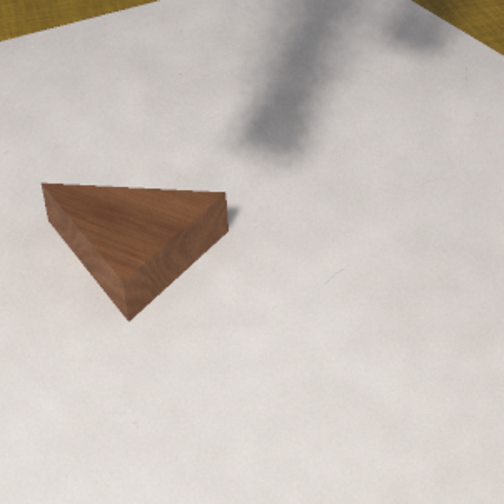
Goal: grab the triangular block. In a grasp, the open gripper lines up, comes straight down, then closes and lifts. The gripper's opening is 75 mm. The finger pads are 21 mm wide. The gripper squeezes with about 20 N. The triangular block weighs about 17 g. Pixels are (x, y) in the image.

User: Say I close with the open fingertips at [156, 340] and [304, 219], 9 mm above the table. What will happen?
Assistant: The fingers miss it, and close on air.
